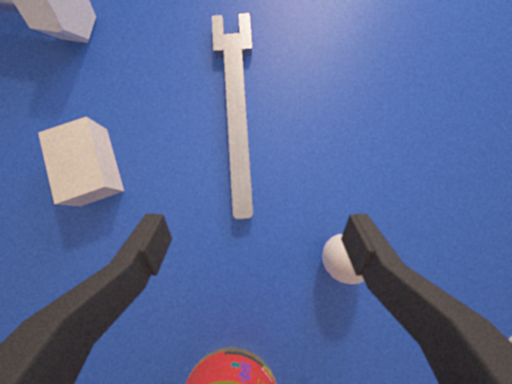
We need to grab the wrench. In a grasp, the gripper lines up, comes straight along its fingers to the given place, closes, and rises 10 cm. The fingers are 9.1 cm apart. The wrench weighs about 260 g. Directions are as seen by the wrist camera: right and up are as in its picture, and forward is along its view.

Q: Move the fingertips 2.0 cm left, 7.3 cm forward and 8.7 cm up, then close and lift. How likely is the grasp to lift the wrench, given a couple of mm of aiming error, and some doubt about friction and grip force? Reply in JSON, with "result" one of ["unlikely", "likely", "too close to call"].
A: {"result": "likely"}

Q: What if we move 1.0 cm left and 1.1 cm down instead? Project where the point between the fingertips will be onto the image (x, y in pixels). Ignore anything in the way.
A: (236, 248)

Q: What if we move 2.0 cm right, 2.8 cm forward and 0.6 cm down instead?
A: (286, 229)
